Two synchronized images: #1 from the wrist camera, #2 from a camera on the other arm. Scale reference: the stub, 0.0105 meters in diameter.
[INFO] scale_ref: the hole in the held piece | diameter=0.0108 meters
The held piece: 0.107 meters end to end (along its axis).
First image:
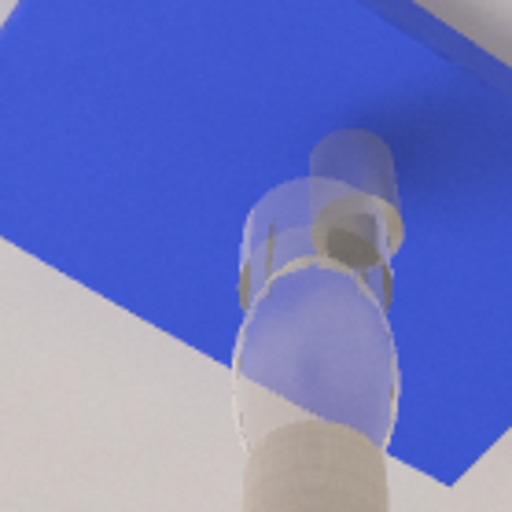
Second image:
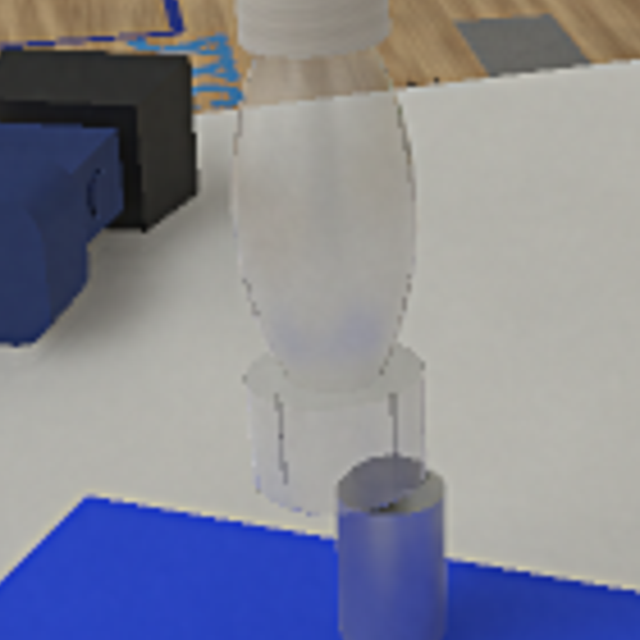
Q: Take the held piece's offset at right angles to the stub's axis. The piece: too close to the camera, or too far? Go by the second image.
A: Too close
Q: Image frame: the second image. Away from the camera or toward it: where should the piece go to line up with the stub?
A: Away from it
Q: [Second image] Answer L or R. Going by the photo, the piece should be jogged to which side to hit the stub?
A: R
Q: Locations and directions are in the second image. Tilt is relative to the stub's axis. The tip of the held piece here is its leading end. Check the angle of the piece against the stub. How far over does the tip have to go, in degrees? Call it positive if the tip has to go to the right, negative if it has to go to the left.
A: -2°
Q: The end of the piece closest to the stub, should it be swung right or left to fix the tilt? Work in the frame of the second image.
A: It should be swung left.
